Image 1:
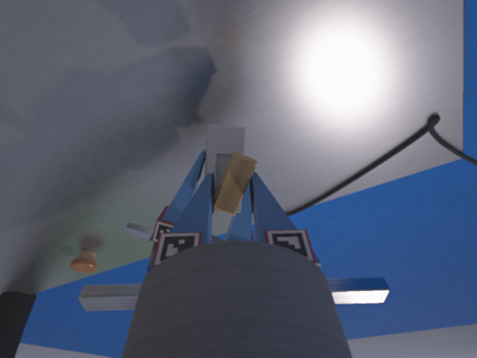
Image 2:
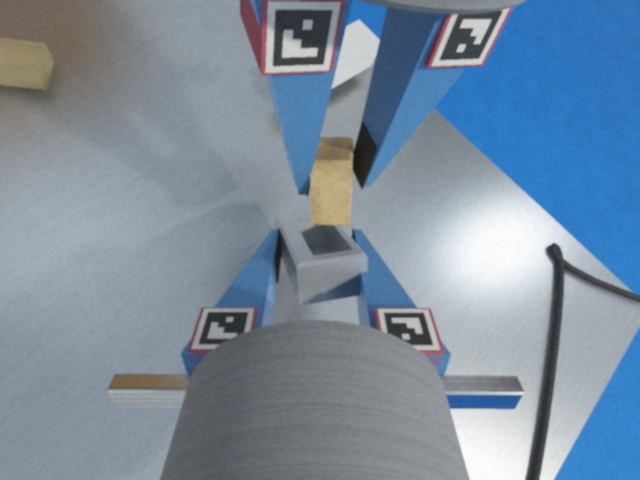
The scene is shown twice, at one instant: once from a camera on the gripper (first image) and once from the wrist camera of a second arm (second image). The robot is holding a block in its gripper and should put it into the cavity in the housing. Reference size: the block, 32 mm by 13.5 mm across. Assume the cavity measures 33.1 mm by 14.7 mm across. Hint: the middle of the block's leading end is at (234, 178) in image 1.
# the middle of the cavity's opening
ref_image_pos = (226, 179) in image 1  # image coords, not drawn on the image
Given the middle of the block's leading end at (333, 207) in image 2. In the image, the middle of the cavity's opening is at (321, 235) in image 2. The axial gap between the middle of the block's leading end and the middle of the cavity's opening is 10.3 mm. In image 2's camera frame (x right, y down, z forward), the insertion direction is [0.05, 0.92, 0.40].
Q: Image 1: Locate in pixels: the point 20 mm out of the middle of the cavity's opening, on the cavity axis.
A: (224, 180)
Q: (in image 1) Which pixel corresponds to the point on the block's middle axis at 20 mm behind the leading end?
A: (234, 184)
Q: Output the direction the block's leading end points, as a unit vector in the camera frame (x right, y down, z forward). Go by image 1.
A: [-0.02, -0.15, 0.99]
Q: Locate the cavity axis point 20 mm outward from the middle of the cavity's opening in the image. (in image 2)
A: (319, 185)
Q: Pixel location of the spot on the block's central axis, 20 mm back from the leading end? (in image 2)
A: (333, 157)
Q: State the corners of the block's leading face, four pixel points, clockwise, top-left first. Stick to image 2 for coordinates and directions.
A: (321, 192), (349, 193), (347, 226), (313, 224)
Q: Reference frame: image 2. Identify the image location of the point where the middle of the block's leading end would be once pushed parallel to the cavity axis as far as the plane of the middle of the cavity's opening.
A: (334, 232)
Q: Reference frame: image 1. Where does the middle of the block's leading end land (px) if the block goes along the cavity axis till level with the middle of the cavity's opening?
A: (234, 178)
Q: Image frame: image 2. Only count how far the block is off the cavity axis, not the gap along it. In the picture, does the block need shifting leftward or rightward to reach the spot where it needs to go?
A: It needs shifting leftward.
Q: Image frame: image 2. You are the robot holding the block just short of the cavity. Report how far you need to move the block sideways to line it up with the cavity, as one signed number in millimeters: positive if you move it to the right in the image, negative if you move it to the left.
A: -4.8 mm
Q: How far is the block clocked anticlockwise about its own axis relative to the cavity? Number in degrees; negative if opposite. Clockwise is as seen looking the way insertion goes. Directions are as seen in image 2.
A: -19
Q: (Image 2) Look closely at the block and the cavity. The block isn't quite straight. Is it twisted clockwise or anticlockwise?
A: clockwise
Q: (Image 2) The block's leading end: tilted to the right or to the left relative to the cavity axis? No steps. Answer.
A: left
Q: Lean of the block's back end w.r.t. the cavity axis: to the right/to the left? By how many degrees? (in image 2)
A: right, 3°
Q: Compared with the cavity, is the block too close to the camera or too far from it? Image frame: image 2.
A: Too far
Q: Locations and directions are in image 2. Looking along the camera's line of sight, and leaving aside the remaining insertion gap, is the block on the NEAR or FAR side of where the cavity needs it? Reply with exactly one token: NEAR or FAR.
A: FAR
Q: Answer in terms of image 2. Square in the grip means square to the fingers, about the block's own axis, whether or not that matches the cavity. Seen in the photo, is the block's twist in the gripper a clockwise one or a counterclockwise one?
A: It's a clockwise twist.
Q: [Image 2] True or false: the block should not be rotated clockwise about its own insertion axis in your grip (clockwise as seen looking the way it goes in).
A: True
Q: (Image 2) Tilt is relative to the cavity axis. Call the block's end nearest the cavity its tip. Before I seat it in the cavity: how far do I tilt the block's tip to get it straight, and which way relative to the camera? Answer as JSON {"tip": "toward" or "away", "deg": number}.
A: {"tip": "toward", "deg": 5}
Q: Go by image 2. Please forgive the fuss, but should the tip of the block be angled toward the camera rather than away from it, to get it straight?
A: Yes
